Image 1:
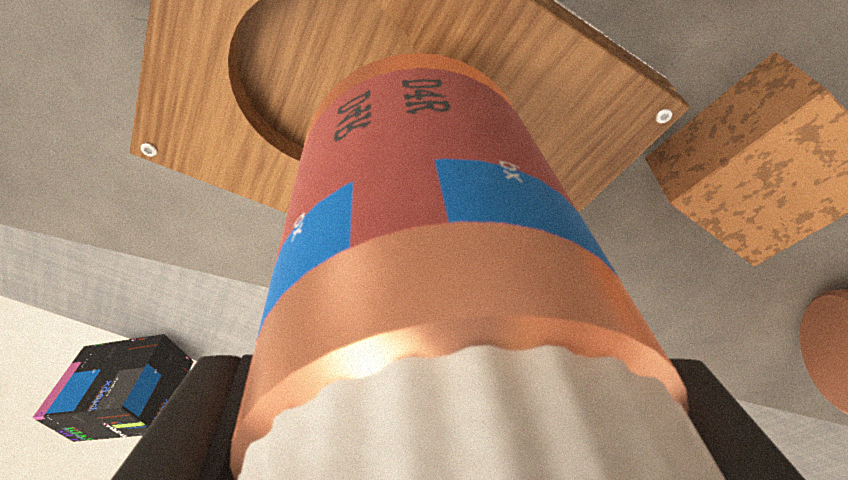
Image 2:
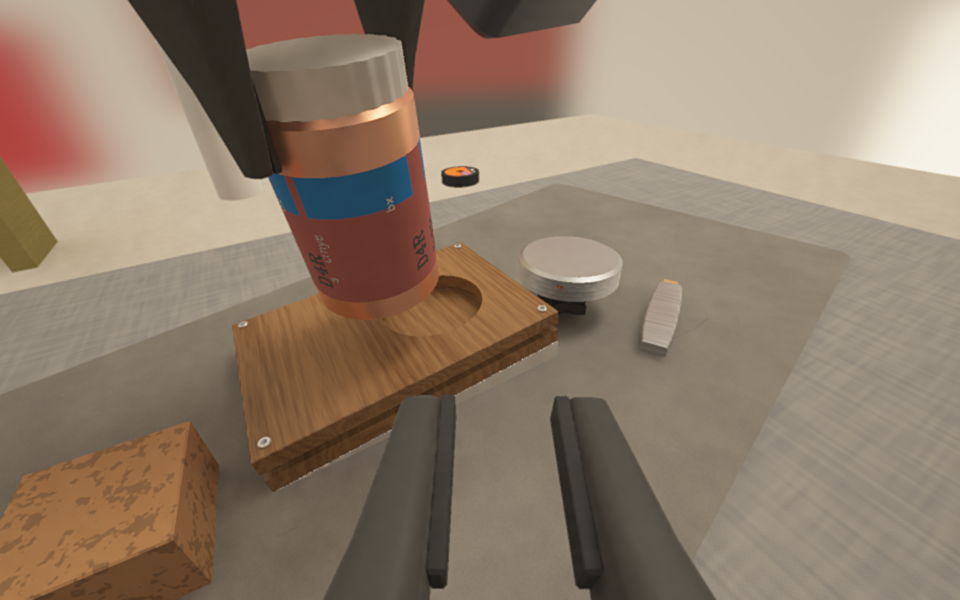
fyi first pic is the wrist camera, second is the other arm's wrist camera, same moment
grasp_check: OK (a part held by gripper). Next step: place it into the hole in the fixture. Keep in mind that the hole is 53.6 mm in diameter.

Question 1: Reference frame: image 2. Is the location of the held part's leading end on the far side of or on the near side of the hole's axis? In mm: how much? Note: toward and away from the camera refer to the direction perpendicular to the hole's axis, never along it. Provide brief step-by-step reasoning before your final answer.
Image 2: leading end at (381, 281), hole at (431, 302)
Image 1: leading end at (415, 161), hole at (328, 89)
Let g be the gap along the axis, d the offset away from image 2's camera, and s the offset to the right in image 2
s ≈ -21.0 mm
In image 2 it looks 13.9 mm out along the axis: 0.82 g + 0.57 d + 0.04 s = 13.9
In image 1 it looks 8.6 mm out along the axis: 0.47 g + 0.82 d - 0.33 s = 8.6
Solving: g = 27.5 mm, d = -13.7 mm
Answer: near side, 13.7 mm

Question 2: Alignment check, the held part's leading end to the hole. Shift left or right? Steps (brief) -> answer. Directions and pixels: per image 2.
Leading end at (381, 281), hole at (431, 302)
Gap along the axis ≈ 27.3 mm
Pushed straight in, it lands at (394, 327)
Its miss has a component of 42.0 px left
Scale that way ≈ 2.0 px/mm
Offset = 42.0 / 2.0 = 21.0 mm
Answer: right

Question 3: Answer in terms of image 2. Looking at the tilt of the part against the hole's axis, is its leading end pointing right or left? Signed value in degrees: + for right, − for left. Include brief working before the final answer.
Leading end at (381, 281)
50 mm back along its center line: (351, 174)
If it were straight, that would be at (349, 169)
The difference has a component of 1.7 px right
At about 2.8 px/mm, that's 1.7 / 2.8 = 0.6 mm
Its back end leans asin(0.6 / 50) = 1° that way, so its leading end points left
Answer: -1

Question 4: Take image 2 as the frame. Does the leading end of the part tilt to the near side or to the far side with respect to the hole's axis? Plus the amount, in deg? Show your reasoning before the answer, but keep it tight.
If it were straight, the part would be seen about 60° from end-on
It's seen about 52° from end-on
Its back end leans 60 - 52 = 8° to the near side, so its leading end points to the far side
Answer: far side, 8°

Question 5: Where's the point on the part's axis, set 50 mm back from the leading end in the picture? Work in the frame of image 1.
(438, 312)

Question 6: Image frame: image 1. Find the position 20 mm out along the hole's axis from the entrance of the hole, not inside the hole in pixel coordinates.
(316, 127)

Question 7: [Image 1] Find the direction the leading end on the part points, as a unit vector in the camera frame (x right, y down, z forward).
[-0.09, -0.62, 0.78]

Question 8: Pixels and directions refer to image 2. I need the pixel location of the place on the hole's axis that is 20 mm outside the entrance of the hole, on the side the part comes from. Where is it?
(425, 270)

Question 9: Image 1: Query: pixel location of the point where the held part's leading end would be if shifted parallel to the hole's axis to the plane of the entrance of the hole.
(415, 107)

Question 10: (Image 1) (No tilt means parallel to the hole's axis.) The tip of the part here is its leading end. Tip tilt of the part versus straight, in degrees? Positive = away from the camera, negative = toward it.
+7°
